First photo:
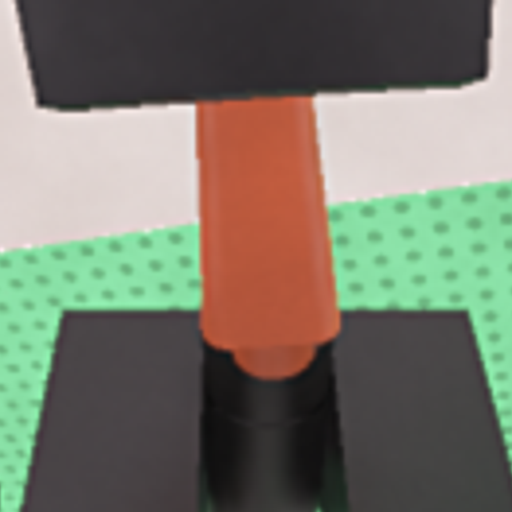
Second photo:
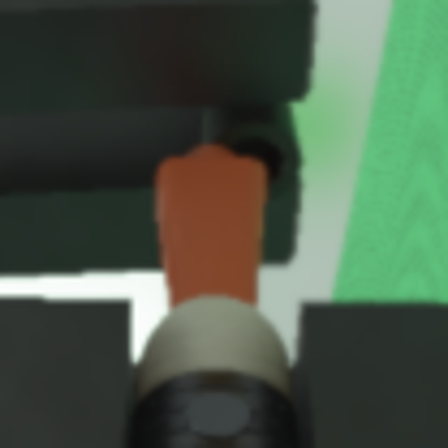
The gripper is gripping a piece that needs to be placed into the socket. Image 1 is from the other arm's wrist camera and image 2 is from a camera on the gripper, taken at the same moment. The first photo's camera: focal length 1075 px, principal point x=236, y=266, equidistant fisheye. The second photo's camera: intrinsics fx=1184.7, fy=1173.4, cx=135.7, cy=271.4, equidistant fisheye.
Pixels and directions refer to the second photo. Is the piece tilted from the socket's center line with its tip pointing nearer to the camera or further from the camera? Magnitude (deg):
Further, 5 deg
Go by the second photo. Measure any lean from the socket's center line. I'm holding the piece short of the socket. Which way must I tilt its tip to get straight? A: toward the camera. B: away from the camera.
A
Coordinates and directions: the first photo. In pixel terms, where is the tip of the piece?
x=274, y=350
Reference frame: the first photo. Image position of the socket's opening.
x=268, y=315
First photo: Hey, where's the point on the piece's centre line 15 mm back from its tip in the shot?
x=262, y=198
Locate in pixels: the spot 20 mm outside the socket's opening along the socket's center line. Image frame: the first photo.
x=273, y=100
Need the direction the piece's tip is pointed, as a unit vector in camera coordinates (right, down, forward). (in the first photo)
[0.08, 0.75, 0.65]
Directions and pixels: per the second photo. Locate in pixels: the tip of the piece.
x=210, y=169
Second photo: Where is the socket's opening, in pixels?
x=253, y=164
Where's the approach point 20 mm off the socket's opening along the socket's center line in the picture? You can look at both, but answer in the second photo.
x=270, y=282
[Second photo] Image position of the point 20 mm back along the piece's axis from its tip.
x=212, y=276
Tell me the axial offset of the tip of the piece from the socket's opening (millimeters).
0.4 mm
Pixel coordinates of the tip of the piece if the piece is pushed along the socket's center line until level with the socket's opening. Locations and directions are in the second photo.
x=210, y=167
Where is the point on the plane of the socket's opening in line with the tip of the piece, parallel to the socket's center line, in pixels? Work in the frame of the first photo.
x=274, y=353
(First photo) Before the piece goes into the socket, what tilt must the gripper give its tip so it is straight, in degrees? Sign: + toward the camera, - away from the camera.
+3°
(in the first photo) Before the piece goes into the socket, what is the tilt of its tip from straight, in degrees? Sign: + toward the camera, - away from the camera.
-3°
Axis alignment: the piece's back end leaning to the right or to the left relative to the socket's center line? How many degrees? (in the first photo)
Left, 4 deg
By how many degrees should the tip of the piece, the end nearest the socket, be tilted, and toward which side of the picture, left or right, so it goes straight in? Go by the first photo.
4° to the left
